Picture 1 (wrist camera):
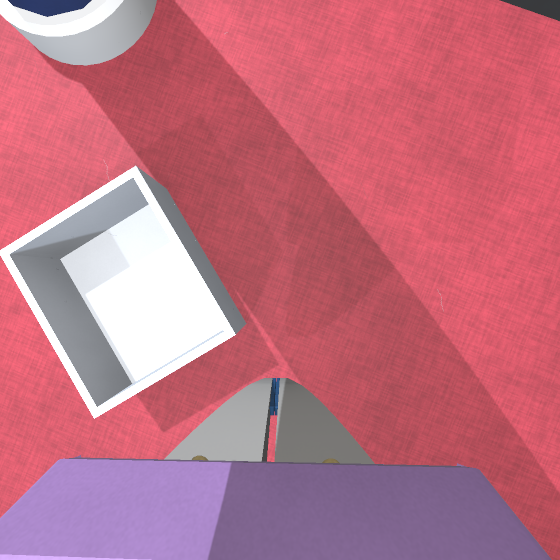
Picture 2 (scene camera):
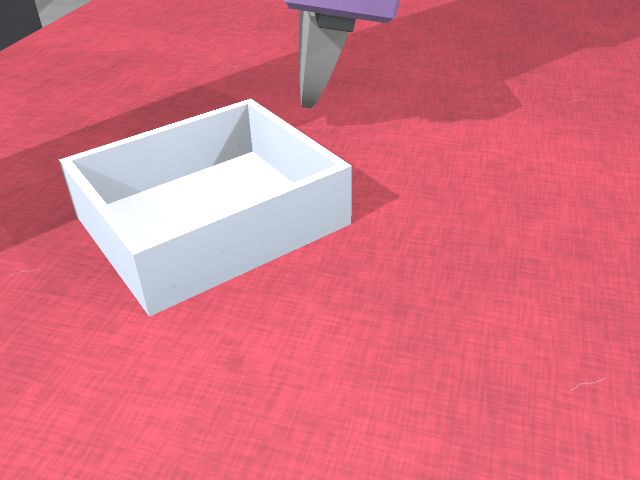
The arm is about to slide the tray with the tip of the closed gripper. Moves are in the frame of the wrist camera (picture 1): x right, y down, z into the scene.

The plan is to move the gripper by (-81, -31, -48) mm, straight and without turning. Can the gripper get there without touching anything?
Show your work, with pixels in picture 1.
Path of the gripper's tip: (276, 381) to (21, 348)
Height above the table: 16 mm to 66 mm
Nothing is in the way.
Answer: Yes.

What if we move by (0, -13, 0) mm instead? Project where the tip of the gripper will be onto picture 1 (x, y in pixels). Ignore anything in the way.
(276, 356)
